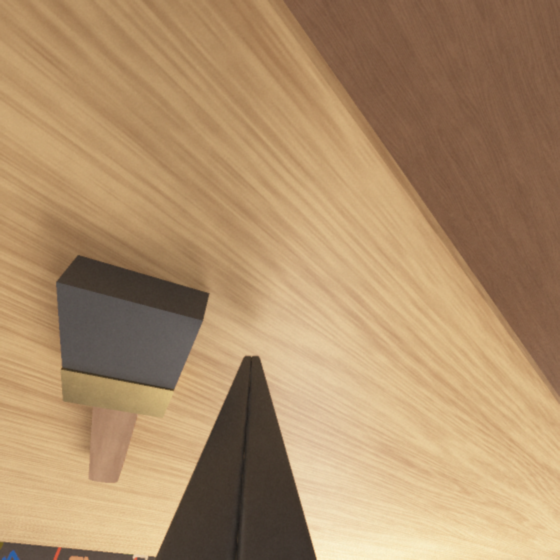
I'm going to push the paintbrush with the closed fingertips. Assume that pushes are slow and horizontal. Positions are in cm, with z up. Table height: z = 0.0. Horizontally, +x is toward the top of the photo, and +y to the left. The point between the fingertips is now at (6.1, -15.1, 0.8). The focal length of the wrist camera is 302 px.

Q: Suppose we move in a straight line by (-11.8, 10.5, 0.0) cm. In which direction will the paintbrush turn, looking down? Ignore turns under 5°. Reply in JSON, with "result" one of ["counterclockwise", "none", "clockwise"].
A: {"result": "clockwise"}
